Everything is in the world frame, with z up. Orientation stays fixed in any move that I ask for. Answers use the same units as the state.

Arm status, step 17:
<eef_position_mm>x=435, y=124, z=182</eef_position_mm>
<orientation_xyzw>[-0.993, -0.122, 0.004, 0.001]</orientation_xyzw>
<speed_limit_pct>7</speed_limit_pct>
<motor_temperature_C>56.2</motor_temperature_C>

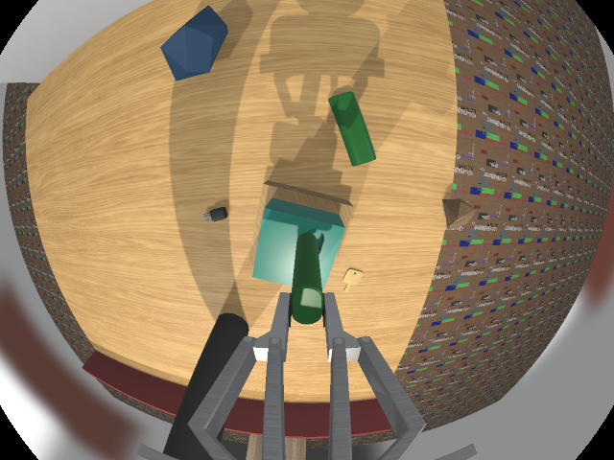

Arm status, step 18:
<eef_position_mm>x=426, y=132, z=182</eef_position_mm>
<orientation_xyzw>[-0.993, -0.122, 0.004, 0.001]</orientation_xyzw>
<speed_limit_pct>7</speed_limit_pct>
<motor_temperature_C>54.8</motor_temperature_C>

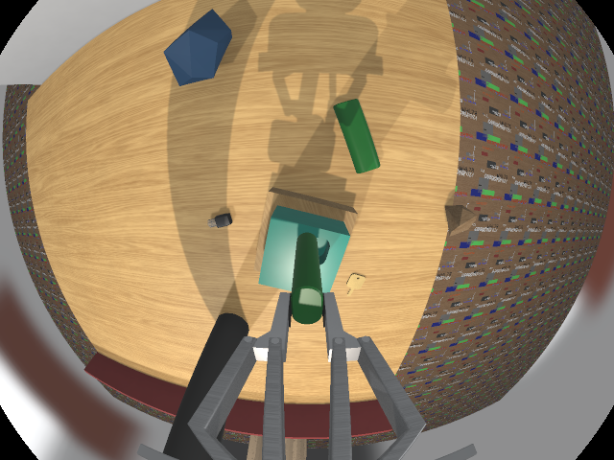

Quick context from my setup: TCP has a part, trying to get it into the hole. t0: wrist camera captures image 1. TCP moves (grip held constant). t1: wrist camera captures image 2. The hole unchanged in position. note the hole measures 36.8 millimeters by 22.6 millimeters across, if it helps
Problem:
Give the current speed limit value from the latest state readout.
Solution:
7%
